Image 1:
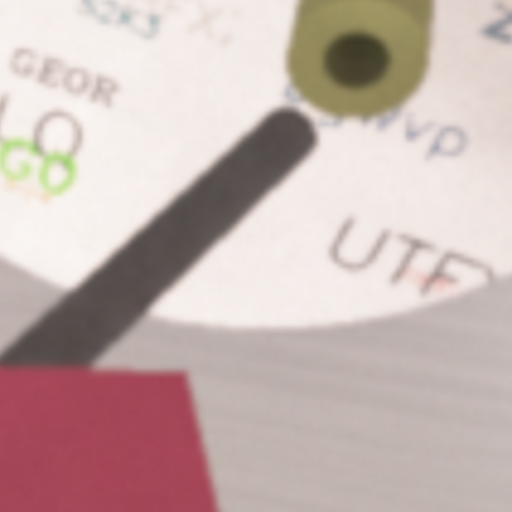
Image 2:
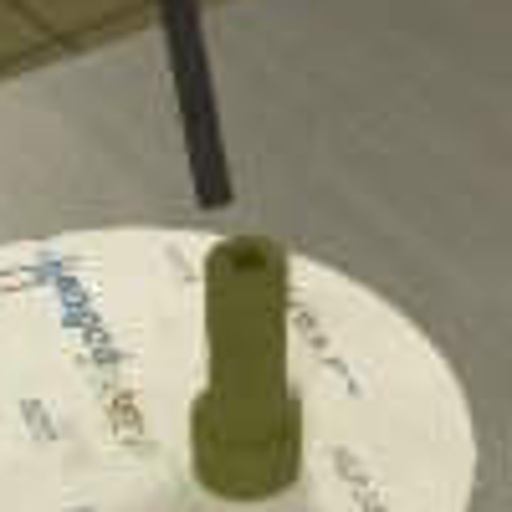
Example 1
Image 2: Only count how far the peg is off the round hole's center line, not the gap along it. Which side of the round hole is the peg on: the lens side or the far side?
the far side
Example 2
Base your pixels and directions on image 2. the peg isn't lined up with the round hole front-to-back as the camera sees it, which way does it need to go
forward, toward the camera
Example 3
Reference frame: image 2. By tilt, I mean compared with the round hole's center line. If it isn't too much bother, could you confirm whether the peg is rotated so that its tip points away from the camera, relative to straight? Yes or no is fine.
No
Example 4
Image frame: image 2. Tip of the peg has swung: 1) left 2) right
2
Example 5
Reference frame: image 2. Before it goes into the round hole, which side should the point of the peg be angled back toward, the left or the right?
It should be angled back toward the left.
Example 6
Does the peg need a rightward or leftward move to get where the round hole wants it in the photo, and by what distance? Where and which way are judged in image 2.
Rightward, 3.6 mm
